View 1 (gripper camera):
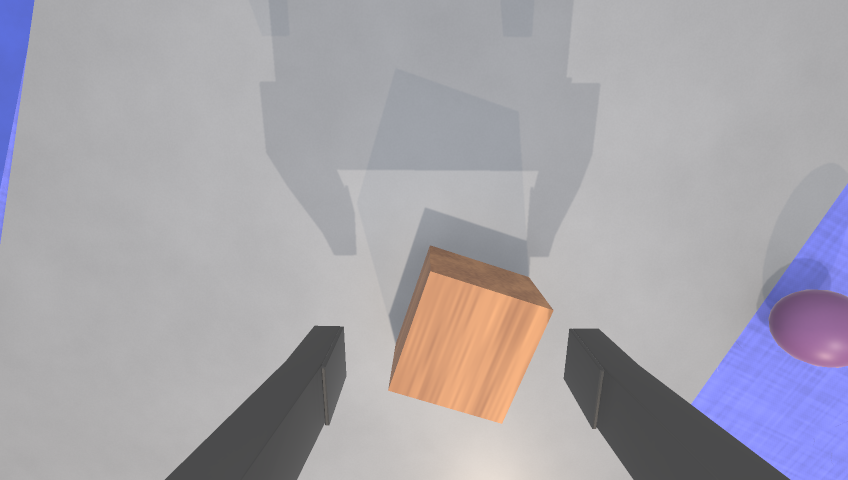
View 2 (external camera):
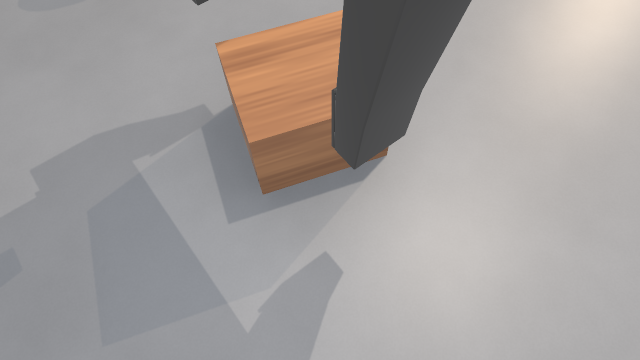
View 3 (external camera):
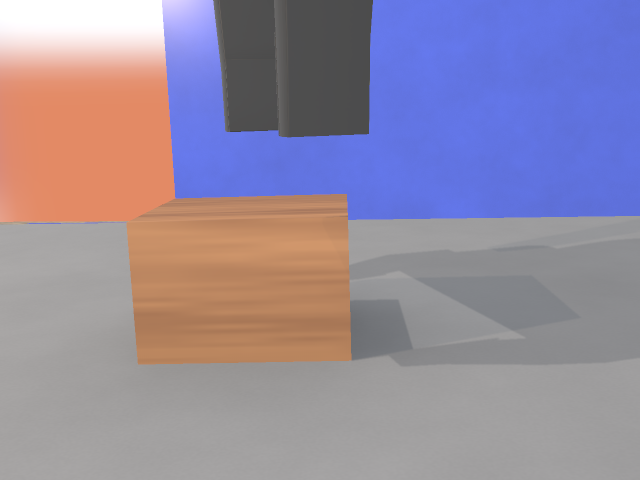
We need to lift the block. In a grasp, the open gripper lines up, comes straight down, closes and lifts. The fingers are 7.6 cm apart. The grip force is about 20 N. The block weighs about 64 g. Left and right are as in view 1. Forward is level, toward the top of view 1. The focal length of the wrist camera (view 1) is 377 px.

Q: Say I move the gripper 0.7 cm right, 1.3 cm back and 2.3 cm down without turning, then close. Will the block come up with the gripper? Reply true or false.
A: true

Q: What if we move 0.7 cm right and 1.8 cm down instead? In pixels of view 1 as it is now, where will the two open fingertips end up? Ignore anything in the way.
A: (371, 327) and (566, 329)

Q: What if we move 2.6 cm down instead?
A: (358, 317) and (543, 319)

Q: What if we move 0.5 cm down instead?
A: (348, 343) and (560, 345)

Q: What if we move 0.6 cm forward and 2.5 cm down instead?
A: (357, 306) and (545, 307)

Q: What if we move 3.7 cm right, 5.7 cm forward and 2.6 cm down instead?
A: (450, 179) and (656, 180)

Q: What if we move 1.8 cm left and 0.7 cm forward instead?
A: (292, 331) and (516, 334)

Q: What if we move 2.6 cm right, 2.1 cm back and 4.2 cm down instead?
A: (421, 344) and (584, 345)
